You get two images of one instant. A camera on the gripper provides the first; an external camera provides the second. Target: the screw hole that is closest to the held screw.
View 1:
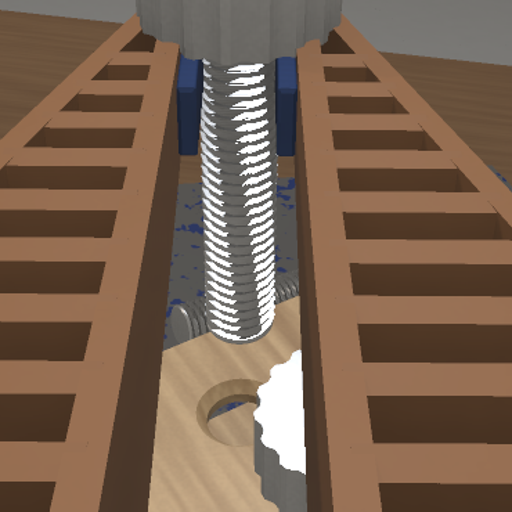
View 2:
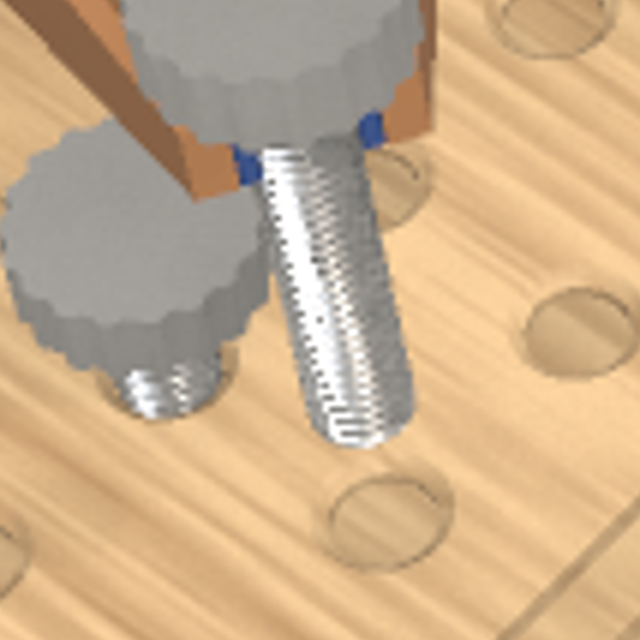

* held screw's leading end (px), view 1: x=239, y=320
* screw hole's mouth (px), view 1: x=240, y=411
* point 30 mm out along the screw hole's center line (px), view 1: x=239, y=277
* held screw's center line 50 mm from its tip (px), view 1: x=239, y=73
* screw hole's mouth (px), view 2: x=382, y=510
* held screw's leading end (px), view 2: x=362, y=408
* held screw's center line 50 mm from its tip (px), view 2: x=294, y=111
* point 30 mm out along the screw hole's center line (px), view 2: x=354, y=363
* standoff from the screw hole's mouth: 21.0 mm
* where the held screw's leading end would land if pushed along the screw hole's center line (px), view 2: x=382, y=510
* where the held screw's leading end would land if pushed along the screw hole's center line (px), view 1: x=240, y=411

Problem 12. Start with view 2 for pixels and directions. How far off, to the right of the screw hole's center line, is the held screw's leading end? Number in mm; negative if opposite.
0.0

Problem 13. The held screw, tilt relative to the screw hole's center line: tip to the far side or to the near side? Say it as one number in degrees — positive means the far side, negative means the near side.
-5

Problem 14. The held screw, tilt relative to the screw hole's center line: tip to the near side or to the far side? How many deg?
near side, 5°

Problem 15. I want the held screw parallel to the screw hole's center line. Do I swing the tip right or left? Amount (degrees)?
left, 1°

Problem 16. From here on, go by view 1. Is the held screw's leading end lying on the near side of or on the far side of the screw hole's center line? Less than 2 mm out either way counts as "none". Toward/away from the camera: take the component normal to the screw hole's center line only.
none
